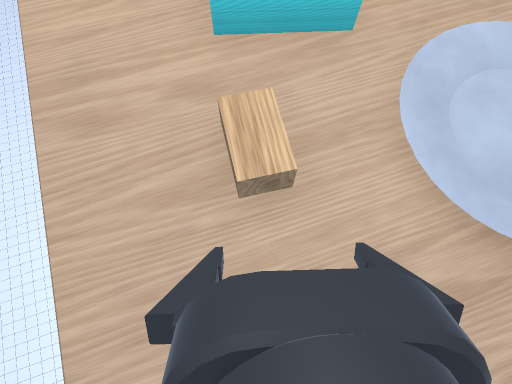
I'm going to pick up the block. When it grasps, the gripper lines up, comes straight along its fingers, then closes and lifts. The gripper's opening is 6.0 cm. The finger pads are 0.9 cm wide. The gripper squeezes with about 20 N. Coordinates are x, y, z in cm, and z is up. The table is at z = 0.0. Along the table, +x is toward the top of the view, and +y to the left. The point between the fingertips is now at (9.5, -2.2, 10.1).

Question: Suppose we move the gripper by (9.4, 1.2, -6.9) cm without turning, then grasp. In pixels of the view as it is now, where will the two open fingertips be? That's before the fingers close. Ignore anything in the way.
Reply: (218, 148) and (298, 146)

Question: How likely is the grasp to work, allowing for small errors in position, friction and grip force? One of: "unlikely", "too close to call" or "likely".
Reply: too close to call

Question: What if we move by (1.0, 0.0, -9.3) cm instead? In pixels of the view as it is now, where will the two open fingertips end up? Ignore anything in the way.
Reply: (233, 266) and (316, 264)

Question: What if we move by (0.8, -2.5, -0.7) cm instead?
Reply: (276, 239) and (399, 236)

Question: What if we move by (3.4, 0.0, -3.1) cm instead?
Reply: (229, 206) and (333, 203)

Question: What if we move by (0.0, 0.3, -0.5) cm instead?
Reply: (218, 256) and (346, 252)
